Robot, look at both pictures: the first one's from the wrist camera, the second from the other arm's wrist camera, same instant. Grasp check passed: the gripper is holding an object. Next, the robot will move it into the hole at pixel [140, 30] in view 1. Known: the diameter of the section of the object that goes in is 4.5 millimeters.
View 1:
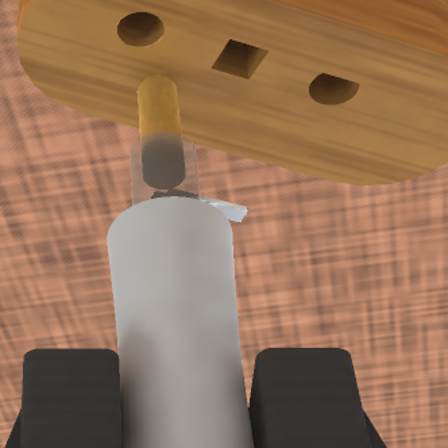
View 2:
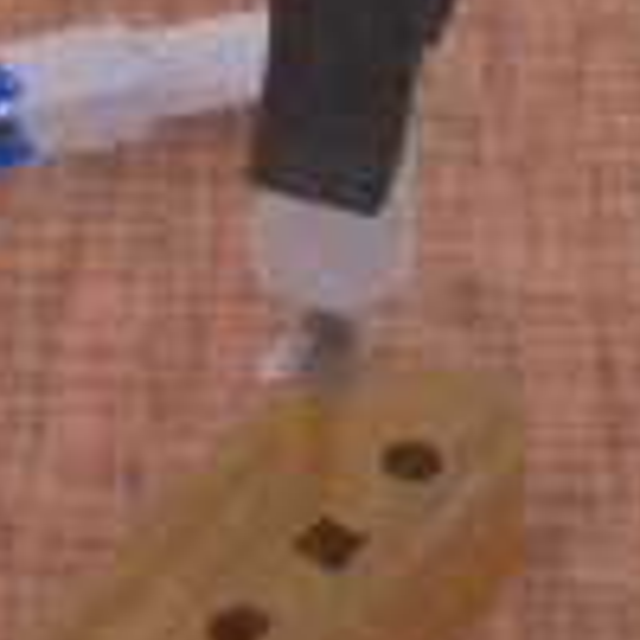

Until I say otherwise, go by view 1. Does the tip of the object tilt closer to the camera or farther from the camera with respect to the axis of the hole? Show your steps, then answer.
If it were straight, the object would be seen about 45° from end-on
It's seen about 44° from end-on
Its rear end leans 45 - 44 = 1° closer to the camera, so its tip points farther from the camera
=> farther
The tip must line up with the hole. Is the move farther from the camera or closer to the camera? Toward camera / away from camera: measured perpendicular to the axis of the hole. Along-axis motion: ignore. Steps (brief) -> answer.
View 1: tip at (156, 86), hole at (140, 30)
View 2: tip at (317, 452), hole at (410, 459)
Let g be the gap along the axis, d the offset away from view 1's camera, and s the offset to the right in view 1
s ≈ 1.4 mm
In view 1 it looks 6.4 mm out along the axis: 0.68 g + 0.74 d - 0.01 s = 6.4
In view 2 it looks -7.8 mm across the axis (right is positive): -1.0 d - 0.08 s = -7.8
Solving: g = 1.1 mm, d = 7.7 mm
=> closer
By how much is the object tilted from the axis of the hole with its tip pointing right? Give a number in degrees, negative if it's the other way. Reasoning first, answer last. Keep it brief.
Tip at (156, 86)
30 mm back along its center line: (175, 302)
If it were straight, that would be at (171, 308)
The difference has a component of 3.9 px right
At about 10.46 px/mm, that's 3.9 / 10.46 = 0.4 mm
Its rear end leans asin(0.4 / 30) = 1° that way, so its tip points left
=> -1
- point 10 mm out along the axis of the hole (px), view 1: (144, 95)
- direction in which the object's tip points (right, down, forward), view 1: [-0.02, -0.69, 0.72]
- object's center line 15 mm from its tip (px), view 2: (326, 321)
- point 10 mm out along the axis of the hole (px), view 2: (416, 372)
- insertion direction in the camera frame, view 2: [0.06, 0.69, 0.73]
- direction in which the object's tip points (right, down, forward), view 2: [0.03, 0.67, 0.74]
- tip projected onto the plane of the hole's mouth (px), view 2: (317, 461)
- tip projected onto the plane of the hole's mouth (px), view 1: (156, 79)
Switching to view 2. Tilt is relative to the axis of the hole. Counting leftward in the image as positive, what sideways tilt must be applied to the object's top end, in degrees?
2°
